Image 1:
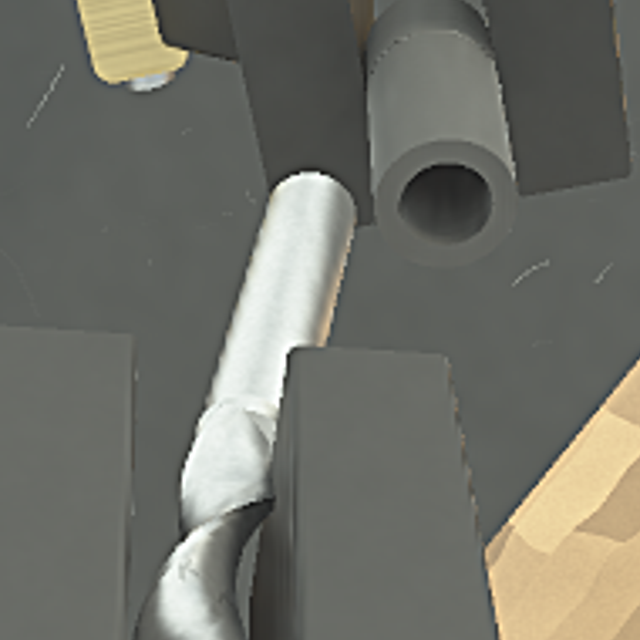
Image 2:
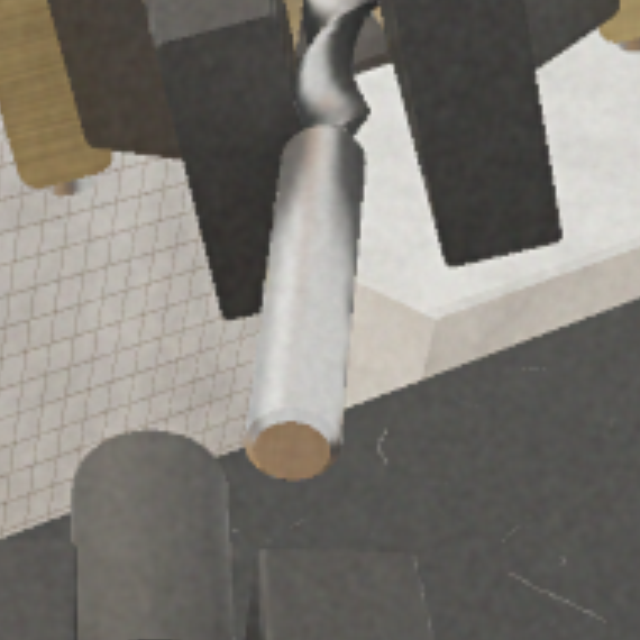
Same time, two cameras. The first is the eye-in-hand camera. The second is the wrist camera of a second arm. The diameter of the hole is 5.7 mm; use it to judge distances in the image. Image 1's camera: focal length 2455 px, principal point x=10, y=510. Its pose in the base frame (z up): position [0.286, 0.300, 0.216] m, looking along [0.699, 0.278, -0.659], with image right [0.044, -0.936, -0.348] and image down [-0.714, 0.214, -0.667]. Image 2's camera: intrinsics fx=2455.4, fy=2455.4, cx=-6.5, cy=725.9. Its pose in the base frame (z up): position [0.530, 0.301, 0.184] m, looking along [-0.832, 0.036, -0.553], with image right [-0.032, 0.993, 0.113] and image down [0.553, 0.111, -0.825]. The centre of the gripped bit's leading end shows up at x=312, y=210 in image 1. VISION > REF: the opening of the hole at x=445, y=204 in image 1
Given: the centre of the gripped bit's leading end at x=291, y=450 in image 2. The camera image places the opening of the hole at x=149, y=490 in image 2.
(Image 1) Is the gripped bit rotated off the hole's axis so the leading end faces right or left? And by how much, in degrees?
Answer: right, 7°
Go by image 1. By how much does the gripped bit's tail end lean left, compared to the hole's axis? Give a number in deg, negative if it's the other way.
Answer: 7
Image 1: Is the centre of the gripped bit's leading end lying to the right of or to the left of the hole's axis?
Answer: left
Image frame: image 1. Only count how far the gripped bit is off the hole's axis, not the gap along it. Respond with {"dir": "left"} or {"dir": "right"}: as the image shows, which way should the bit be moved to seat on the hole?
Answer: {"dir": "right"}
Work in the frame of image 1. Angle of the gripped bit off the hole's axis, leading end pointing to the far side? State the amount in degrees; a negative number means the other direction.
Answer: 2
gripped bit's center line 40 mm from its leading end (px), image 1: x=211, y=569
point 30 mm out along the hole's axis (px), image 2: x=143, y=191
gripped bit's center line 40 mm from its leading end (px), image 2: x=335, y=56
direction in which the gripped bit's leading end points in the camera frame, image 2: [-0.15, 0.74, -0.66]
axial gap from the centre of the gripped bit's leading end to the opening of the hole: 1.5 mm
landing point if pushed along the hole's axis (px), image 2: x=293, y=467
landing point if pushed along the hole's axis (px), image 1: x=312, y=199
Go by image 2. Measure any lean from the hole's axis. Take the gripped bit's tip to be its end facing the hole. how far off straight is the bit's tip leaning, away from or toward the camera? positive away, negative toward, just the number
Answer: +2°
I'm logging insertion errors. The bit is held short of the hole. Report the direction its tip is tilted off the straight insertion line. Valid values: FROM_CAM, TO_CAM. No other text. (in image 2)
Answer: FROM_CAM
